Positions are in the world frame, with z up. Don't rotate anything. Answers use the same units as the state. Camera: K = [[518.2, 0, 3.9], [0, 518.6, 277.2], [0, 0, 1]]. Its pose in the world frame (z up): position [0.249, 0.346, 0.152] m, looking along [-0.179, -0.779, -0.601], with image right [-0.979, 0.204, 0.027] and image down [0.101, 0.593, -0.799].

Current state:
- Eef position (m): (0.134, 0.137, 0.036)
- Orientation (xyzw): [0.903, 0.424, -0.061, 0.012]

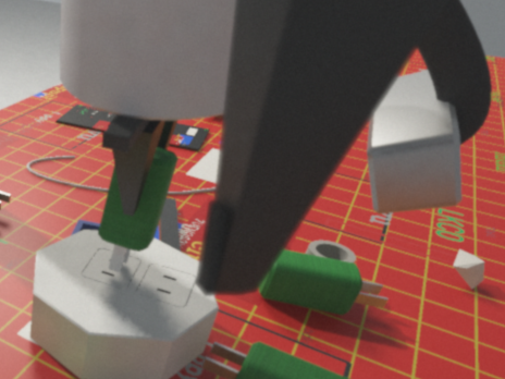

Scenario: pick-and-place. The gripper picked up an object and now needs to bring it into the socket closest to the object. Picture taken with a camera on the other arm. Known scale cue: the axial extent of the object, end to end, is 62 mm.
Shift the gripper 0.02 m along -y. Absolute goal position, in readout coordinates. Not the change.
(0.134, 0.117, 0.036)
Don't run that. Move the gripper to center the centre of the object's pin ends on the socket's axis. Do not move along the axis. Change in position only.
(0.002, -0.002, 0.000)
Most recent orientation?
[0.903, 0.424, -0.061, 0.012]
